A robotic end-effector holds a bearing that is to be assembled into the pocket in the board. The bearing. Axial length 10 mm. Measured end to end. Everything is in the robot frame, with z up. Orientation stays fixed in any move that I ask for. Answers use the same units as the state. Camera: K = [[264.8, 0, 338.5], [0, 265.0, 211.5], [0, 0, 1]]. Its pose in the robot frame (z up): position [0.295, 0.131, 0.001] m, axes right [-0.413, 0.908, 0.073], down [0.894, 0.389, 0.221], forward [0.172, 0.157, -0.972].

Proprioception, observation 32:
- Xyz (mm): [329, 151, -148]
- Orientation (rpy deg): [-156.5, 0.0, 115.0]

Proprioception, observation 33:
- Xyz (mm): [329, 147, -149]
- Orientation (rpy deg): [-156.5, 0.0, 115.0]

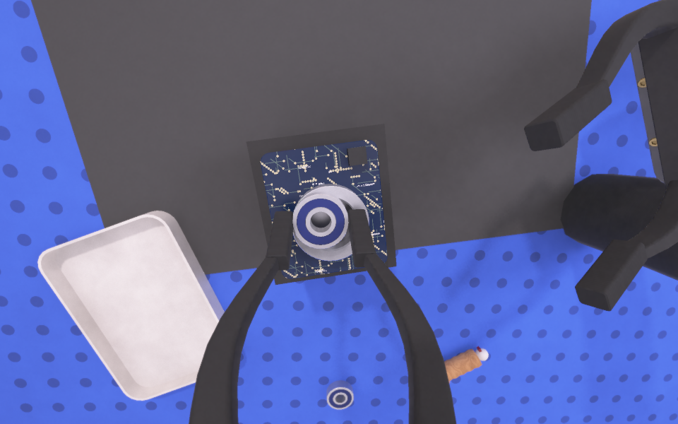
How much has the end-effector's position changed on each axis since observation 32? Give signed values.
[0, -4, -1]
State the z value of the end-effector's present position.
-149
